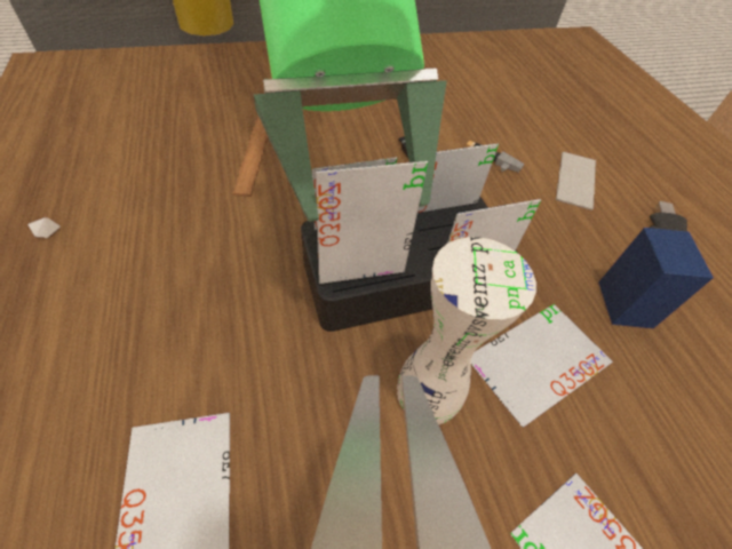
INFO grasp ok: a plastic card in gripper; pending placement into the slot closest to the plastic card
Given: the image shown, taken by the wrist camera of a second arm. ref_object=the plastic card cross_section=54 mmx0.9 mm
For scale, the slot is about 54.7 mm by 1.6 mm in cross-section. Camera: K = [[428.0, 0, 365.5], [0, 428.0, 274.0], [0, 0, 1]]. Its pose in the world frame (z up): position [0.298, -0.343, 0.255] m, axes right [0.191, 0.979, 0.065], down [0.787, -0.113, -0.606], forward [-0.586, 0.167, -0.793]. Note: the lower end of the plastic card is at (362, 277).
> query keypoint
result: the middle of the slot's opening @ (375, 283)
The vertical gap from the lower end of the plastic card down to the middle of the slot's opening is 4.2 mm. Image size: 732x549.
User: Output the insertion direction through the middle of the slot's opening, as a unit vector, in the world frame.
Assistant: [0.00, 0.00, -1.00]
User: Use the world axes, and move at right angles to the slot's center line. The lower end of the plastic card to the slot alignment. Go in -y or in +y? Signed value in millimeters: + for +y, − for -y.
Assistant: +7.8
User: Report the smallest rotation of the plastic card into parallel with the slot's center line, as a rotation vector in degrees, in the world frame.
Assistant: [0, 0, 0]
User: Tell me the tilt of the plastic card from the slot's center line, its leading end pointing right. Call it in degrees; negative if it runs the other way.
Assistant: 0.0
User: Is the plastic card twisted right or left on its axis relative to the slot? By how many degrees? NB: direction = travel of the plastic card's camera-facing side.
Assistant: 3.9° left
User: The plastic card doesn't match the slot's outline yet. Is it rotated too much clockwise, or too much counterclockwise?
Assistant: It's rotated too much clockwise.
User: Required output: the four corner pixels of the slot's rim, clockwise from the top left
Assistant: (333, 290), (413, 274), (414, 276), (334, 292)
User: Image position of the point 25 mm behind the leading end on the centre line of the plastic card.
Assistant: (365, 251)
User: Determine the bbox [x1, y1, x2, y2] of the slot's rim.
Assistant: [333, 274, 414, 292]
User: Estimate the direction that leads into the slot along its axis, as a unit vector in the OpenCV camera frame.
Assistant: [-0.06, 0.61, 0.79]
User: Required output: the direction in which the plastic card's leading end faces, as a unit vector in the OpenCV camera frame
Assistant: [-0.06, 0.61, 0.79]
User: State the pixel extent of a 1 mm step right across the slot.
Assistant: 1.6
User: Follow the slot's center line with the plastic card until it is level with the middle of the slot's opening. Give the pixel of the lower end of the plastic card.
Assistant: (362, 281)
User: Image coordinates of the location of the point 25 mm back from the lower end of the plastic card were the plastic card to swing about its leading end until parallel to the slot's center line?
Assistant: (365, 251)
